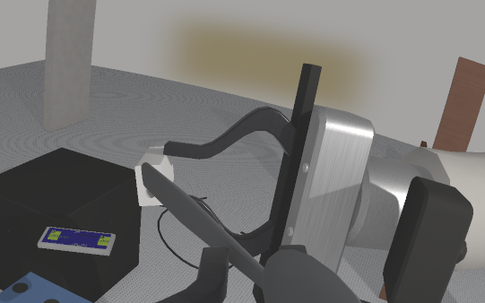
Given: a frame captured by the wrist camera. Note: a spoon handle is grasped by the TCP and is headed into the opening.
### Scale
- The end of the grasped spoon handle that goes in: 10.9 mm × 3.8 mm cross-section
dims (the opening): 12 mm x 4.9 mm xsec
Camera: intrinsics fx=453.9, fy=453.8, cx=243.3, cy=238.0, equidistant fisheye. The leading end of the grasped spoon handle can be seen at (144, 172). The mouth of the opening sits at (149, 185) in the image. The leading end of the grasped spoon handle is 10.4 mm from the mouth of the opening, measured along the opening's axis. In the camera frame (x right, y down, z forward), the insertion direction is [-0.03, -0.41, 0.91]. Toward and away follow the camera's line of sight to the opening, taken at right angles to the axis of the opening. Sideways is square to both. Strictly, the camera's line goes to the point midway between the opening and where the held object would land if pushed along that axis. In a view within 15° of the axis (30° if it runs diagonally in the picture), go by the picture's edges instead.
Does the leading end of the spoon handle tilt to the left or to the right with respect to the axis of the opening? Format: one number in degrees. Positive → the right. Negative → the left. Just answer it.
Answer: -20
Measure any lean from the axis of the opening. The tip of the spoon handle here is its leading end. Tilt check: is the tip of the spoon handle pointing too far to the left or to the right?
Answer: left
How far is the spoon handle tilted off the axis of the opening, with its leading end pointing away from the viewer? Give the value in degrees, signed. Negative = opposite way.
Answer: 15
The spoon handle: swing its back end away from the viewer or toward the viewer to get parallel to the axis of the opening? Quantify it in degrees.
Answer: Away, 15 degrees
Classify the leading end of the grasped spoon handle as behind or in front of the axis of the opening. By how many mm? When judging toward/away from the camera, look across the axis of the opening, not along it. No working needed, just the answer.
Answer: In front, 7.8 mm
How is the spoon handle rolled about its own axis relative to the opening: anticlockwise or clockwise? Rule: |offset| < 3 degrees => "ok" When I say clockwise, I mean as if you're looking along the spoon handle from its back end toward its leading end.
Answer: ok
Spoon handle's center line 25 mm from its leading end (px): (160, 187)
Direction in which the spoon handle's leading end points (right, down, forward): [-0.44, -0.35, 0.82]
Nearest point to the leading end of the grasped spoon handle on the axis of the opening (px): (146, 193)
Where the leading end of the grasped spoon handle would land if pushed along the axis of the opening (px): (148, 166)
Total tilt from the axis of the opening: 25 degrees
